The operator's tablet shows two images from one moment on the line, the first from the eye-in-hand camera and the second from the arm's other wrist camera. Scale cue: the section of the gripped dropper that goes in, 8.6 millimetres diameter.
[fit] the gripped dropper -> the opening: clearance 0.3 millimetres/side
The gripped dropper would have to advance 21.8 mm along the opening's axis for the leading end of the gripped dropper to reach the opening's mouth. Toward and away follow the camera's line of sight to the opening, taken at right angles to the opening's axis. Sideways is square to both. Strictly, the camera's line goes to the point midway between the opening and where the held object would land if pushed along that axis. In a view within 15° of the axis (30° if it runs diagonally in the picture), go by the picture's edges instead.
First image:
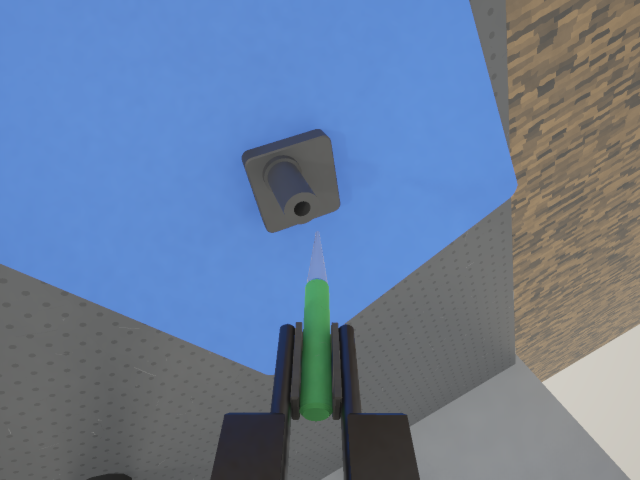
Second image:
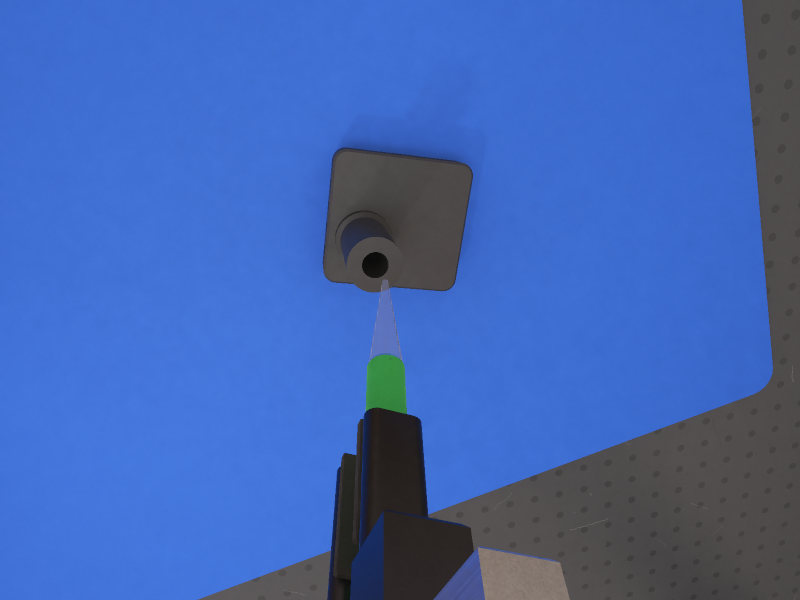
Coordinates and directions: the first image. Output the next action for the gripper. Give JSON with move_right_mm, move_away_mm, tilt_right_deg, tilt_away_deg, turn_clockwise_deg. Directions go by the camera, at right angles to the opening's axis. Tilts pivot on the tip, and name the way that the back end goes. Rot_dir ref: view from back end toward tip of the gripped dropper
{"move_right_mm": -0.6, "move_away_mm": -0.5, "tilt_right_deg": 17, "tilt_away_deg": 10, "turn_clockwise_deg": 0}
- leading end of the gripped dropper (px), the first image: (317, 232)
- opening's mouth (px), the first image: (302, 208)
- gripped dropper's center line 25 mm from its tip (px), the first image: (317, 267)
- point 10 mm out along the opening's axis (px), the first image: (308, 219)
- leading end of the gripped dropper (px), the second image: (385, 281)
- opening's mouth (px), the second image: (375, 265)
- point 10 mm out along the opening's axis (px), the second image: (379, 273)
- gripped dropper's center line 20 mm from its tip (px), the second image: (385, 324)
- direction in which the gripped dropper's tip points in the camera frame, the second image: [-0.01, -0.60, 0.80]
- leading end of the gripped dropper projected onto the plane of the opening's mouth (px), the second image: (376, 263)
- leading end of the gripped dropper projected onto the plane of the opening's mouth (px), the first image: (303, 209)

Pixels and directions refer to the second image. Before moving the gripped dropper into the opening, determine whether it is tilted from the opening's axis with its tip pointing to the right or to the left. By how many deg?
14° right
